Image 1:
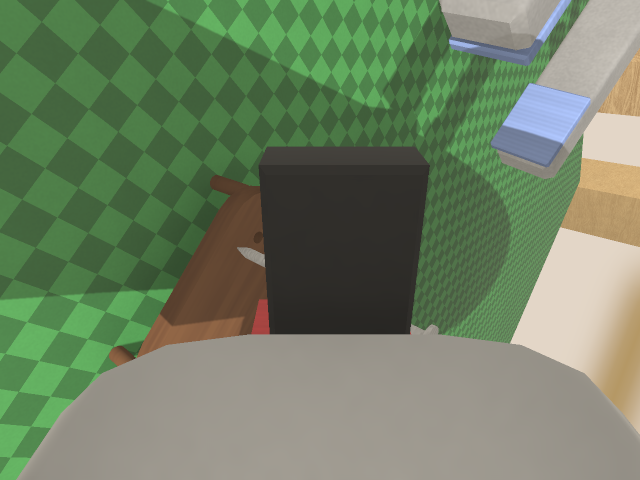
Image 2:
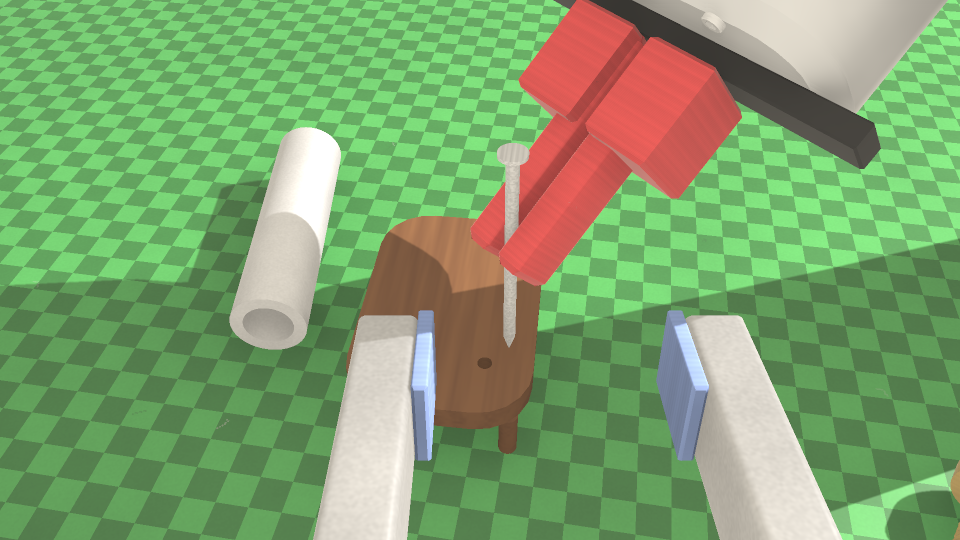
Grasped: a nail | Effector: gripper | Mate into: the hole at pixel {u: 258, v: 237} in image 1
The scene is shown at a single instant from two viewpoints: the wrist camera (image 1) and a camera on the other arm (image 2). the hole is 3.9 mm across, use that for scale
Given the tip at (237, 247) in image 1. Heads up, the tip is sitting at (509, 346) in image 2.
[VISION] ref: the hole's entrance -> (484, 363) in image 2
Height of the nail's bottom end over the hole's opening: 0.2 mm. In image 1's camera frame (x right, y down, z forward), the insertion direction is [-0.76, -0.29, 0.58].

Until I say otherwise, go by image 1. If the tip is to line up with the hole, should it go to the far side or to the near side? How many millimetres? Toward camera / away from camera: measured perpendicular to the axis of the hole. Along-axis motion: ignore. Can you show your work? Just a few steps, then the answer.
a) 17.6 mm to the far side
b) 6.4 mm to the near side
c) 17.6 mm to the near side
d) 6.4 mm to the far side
Image 1: tip at (237, 247), hole at (258, 237)
Image 2: tip at (509, 346), hole at (484, 363)
Let g be the gap along the axis, d the offset away from image 1's camera, and s the offset downward in image 1
s ≈ 5.4 mm
In image 1 it looks -4.4 mm out along the axis: 0.73 g + 0.69 d - 0.02 s = -4.4
In image 2 it looks 6.5 mm across the axis (right is positive): -1.0 d + 0.01 s = 6.5
Solving: g = 0.2 mm, d = -6.4 mm
Answer: d
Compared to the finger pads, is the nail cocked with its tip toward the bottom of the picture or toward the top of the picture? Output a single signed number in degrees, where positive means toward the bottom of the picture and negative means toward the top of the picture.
-1
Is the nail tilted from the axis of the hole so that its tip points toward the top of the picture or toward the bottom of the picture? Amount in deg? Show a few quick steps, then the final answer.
Tip at (237, 247)
10 mm back along its center line: (260, 258)
If it were straight, that would be at (260, 258)
The difference has a component of 0.4 px toward the bottom of the picture
At about 3.54 px/mm, that's 0.4 / 3.54 = 0.1 mm
Its back end leans asin(0.1 / 10) = 1° that way, so its tip points toward the top of the picture
Answer: Up, 1°
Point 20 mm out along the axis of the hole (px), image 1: (305, 257)
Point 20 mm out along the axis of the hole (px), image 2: (484, 311)
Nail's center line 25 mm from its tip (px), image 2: (510, 280)
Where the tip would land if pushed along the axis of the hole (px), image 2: (509, 347)
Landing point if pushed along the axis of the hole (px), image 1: (237, 247)
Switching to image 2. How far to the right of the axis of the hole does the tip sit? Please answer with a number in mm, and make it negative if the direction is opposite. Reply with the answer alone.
6.3
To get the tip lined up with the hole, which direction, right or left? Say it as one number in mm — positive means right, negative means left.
-6.3
